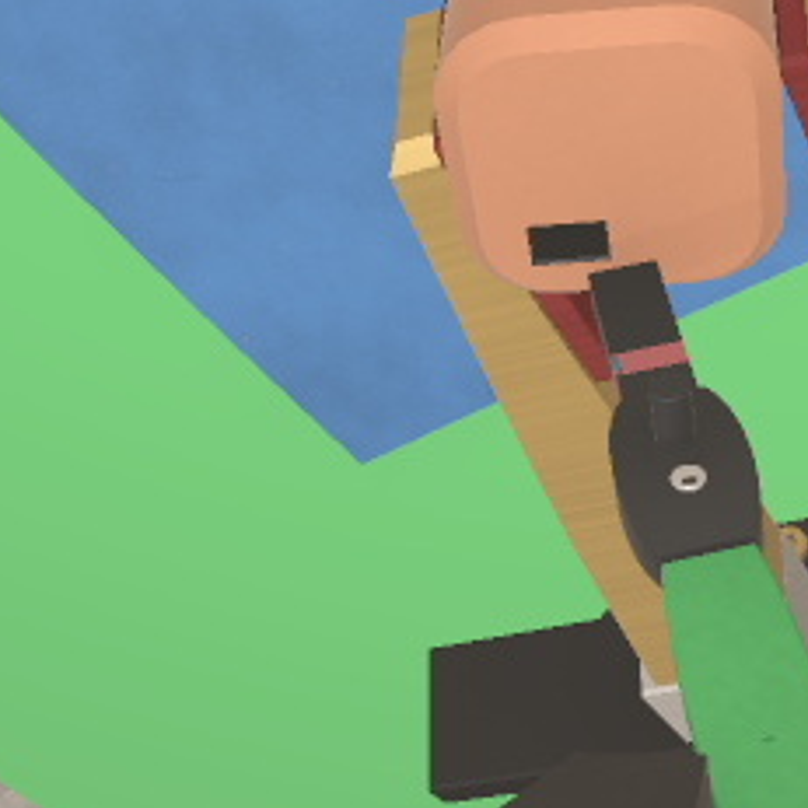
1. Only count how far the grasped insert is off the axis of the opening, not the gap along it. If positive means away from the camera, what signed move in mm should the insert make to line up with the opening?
-2 mm

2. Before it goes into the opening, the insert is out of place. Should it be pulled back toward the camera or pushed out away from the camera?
Pulled back

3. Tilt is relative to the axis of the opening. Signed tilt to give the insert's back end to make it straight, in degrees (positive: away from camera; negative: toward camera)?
+3°

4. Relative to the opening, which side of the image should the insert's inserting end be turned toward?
Right

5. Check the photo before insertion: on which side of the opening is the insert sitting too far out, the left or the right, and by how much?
The right, 3 mm

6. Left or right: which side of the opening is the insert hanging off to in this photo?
right

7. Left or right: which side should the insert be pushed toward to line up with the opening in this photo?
left
